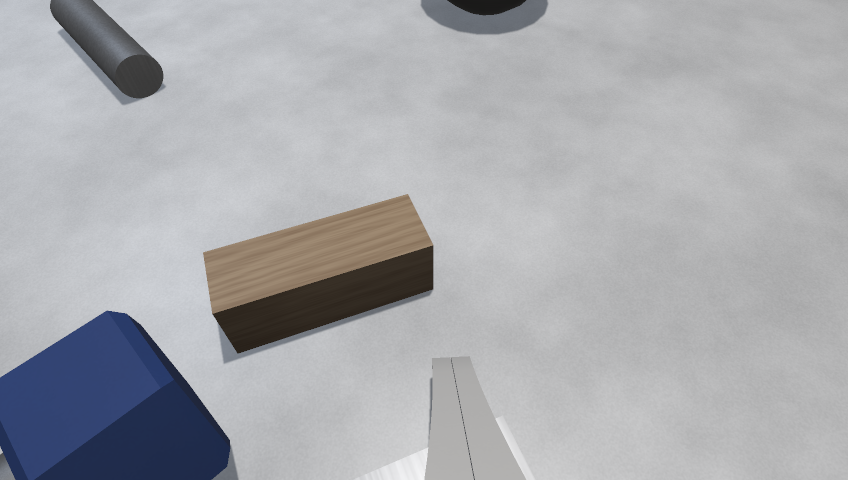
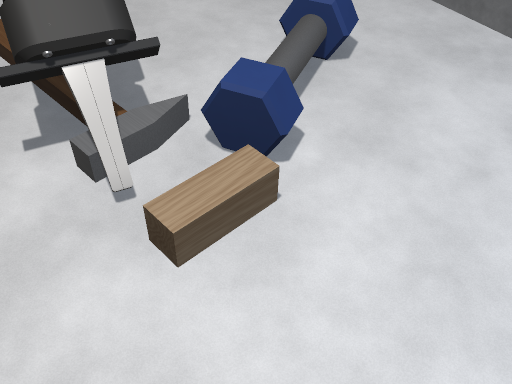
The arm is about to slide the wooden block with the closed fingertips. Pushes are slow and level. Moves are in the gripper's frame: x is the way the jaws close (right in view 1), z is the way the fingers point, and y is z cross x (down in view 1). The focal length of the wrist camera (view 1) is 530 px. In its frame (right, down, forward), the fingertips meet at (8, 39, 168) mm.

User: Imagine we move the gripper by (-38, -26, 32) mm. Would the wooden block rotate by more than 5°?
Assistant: Yes.

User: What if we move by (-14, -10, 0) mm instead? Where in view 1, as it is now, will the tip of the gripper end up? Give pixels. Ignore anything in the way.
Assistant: (404, 336)
